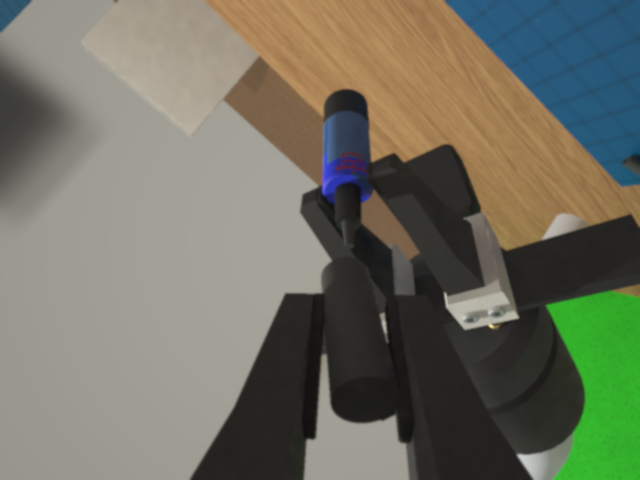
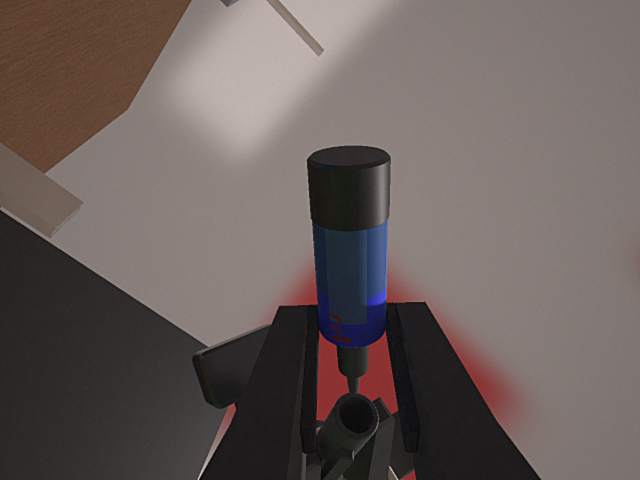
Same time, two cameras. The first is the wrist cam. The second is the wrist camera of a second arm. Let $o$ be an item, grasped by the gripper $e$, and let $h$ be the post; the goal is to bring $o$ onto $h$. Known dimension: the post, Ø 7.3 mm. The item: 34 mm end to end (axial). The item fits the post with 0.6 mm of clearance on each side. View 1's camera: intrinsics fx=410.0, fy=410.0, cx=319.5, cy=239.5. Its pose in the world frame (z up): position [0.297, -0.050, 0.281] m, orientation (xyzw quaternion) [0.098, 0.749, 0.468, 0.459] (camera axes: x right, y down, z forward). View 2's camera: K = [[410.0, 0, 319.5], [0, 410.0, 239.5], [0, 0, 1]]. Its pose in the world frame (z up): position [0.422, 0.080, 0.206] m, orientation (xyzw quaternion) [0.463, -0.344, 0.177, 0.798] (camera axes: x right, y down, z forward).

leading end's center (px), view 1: x=345, y=276
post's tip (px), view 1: x=349, y=246
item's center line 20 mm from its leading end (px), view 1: x=355, y=337
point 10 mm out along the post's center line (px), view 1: x=350, y=281
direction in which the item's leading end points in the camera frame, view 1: [-0.04, -0.50, 0.86]
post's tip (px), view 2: x=353, y=390
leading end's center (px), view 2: x=356, y=414
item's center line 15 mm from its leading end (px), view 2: x=340, y=437
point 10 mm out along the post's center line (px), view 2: x=354, y=421
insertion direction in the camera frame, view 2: [-0.05, -0.90, -0.44]
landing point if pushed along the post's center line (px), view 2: x=356, y=386
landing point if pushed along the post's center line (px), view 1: x=344, y=244
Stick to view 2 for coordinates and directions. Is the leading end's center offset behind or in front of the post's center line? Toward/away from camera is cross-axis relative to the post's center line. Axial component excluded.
behind
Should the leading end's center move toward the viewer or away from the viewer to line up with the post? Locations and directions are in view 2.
toward
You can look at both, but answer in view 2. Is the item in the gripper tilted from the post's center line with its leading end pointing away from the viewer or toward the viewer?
toward
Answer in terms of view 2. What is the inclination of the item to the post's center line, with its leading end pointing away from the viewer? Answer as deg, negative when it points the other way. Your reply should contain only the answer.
-18
